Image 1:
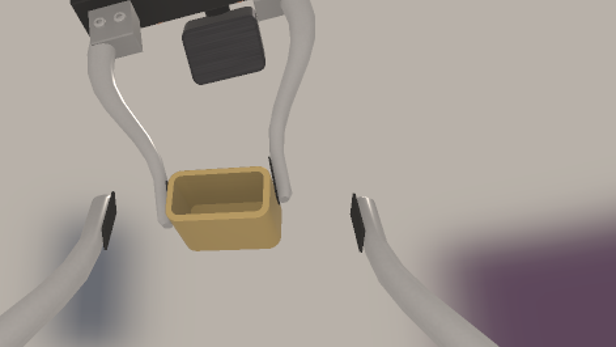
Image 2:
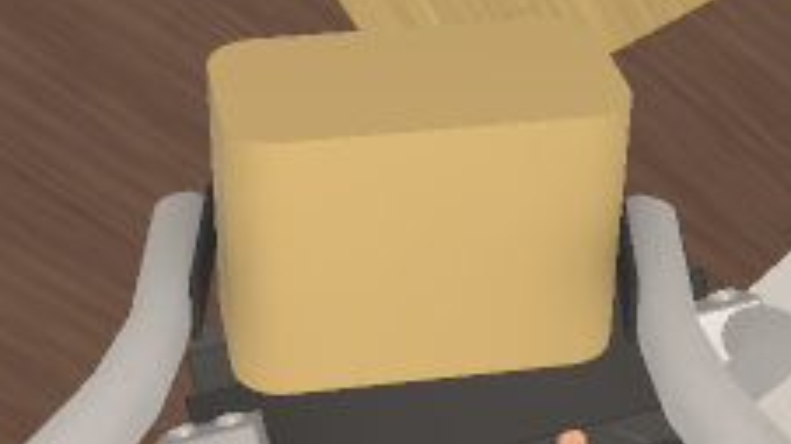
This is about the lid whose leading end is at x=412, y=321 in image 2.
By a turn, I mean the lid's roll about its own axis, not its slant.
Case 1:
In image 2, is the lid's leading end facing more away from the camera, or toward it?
away
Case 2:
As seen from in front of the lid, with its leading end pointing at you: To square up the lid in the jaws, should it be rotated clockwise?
no
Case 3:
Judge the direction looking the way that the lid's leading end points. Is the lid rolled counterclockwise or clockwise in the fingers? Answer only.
counterclockwise
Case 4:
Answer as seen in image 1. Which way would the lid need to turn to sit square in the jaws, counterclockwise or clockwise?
counterclockwise
